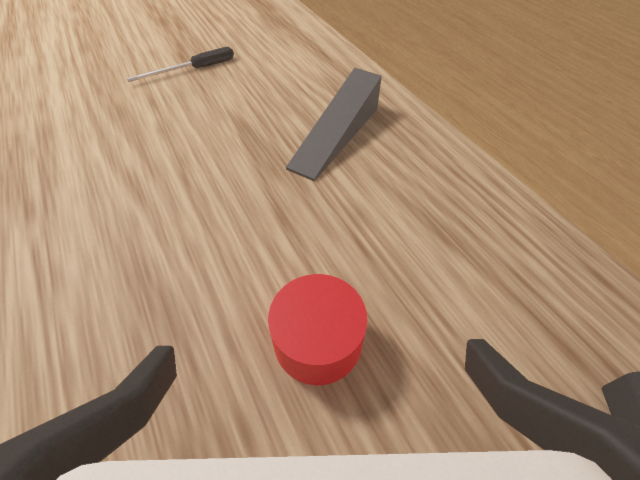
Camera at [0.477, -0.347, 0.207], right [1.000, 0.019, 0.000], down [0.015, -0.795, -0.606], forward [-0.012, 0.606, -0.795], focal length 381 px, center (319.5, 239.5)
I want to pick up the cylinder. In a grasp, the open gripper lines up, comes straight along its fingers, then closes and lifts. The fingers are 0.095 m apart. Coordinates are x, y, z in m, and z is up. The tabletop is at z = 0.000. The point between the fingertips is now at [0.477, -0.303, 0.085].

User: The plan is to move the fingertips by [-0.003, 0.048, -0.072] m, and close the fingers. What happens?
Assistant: It's held firmly, and lifts cleanly.

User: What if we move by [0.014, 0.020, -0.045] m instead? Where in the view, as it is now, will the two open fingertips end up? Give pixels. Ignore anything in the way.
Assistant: [247, 354] and [457, 349]

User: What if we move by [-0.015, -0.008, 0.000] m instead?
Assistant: [122, 386] and [425, 379]
